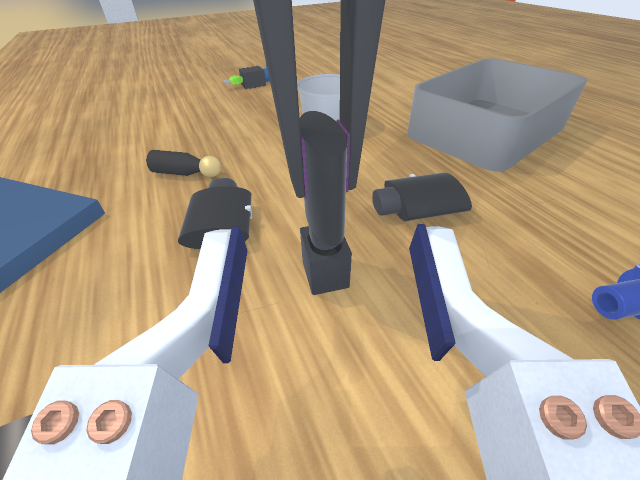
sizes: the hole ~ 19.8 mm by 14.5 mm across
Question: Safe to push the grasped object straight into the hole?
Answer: Yes. It's lined up and straight, so push it straight in.
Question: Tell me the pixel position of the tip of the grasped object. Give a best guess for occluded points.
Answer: (324, 237)
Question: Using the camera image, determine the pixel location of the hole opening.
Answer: (324, 240)
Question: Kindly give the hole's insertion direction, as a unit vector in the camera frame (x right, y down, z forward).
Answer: [0.02, 0.73, 0.68]
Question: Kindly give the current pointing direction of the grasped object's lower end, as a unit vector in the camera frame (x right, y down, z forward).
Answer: [0.03, 0.73, 0.68]
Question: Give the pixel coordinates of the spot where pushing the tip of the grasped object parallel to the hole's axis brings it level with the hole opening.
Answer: (324, 240)
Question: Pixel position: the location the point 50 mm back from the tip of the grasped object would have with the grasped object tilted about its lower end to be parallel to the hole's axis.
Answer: (322, 140)
